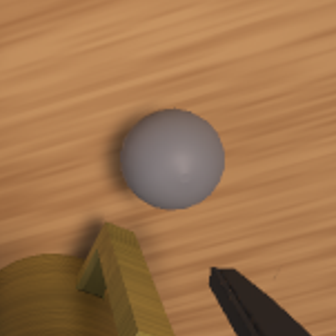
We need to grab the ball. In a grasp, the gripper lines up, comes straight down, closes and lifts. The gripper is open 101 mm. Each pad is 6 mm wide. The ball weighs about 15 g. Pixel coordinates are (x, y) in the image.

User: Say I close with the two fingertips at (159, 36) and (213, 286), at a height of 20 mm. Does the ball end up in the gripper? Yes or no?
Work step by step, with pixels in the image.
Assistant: Way in: clear.
The fingers overlap it by 17 mm from their tips.
Width at the pads: 35 mm
Once gripped, the pads press on it about 15° from head-on.
Weight: about 15 g
Center of mass: (171, 159), 5 mm horizontally from the middle of where it's gripped
The pads can hold that.
Answer: Yes
